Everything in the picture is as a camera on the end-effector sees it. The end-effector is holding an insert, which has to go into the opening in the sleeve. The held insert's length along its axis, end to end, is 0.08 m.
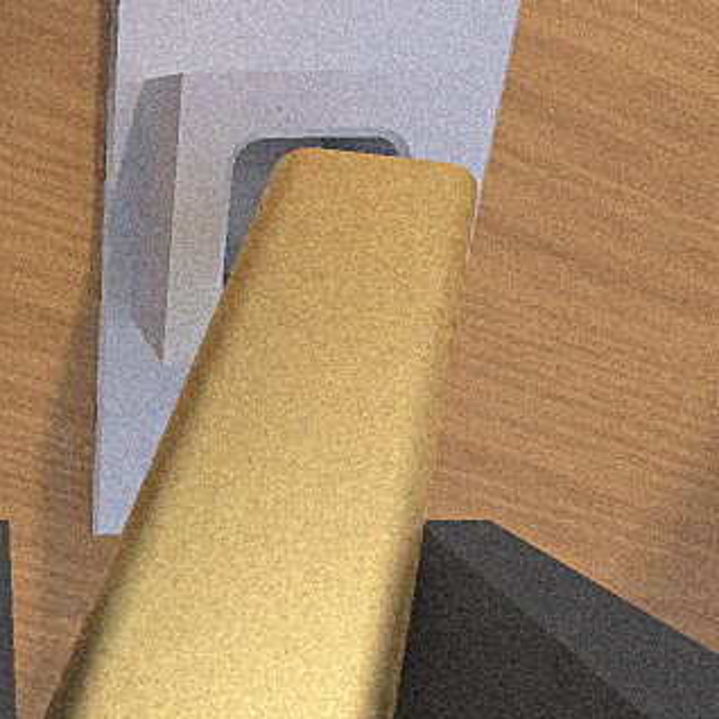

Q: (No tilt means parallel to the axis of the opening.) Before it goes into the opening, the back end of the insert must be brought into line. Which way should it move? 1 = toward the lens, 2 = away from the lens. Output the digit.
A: 2
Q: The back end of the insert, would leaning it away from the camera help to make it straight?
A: Yes
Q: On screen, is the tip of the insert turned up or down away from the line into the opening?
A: up
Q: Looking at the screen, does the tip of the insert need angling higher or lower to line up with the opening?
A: Lower
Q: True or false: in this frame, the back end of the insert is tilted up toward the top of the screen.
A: False
